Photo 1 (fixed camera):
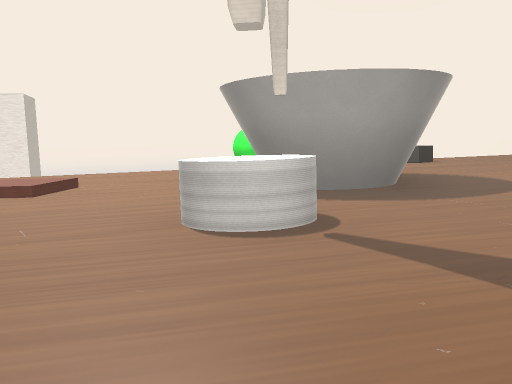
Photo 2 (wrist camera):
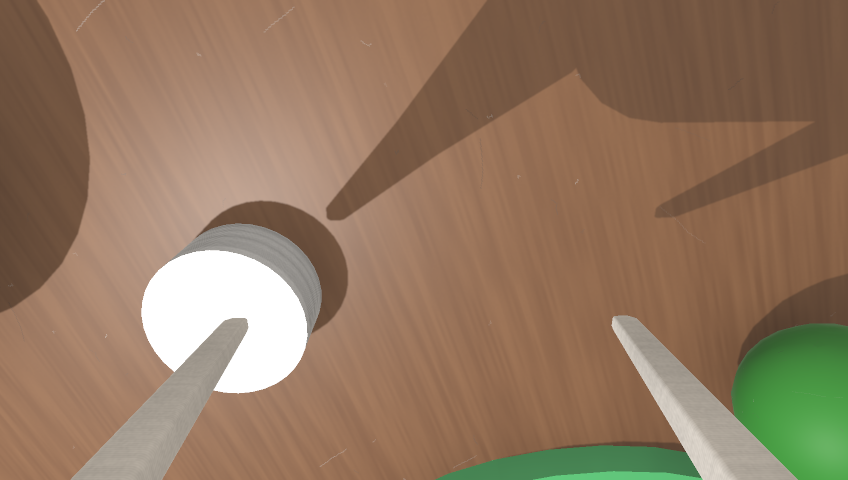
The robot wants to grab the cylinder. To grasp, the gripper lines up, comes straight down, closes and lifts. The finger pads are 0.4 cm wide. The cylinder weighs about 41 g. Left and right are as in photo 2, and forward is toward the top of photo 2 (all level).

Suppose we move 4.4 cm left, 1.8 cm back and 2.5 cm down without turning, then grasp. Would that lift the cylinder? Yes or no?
Yes

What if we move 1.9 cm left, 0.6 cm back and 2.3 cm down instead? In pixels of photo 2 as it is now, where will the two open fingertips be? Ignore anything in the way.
(212, 302) and (521, 300)
